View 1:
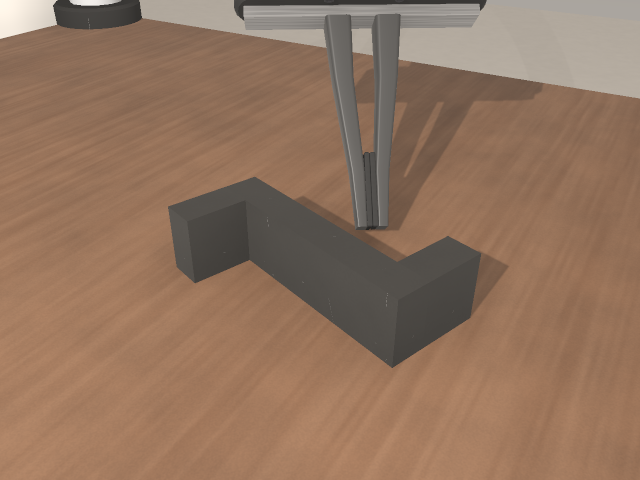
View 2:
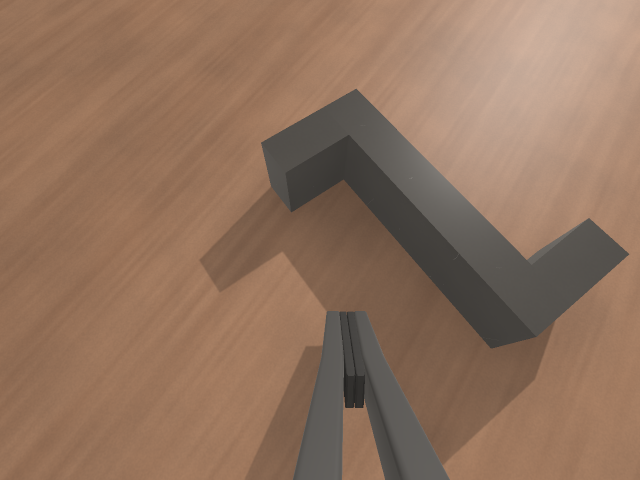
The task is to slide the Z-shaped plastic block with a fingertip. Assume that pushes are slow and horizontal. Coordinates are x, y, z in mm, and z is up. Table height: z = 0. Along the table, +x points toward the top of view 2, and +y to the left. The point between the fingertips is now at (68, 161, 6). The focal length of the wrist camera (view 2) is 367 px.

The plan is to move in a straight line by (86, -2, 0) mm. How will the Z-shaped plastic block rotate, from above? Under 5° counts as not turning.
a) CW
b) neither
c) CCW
a

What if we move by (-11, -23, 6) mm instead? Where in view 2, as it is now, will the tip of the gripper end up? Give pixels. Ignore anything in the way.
(415, 354)

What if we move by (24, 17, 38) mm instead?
(296, 221)
